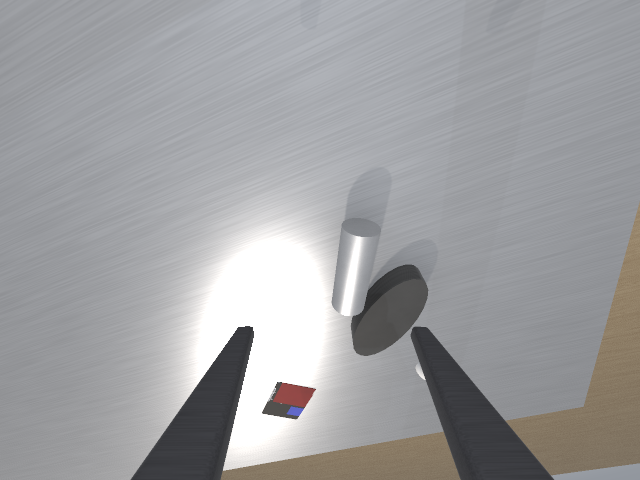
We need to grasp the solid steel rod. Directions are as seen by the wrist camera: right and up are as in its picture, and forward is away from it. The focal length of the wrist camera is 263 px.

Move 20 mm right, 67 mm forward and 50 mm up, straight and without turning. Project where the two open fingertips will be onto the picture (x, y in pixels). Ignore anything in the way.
(300, 239) and (407, 240)

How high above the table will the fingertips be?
14 mm

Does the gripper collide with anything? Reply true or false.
false

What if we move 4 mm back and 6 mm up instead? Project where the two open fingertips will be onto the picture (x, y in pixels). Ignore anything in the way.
(251, 322) and (413, 322)

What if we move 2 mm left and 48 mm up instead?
(249, 243) and (407, 244)

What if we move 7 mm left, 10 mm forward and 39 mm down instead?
(246, 393) and (394, 392)

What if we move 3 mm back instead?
(252, 333) and (413, 334)
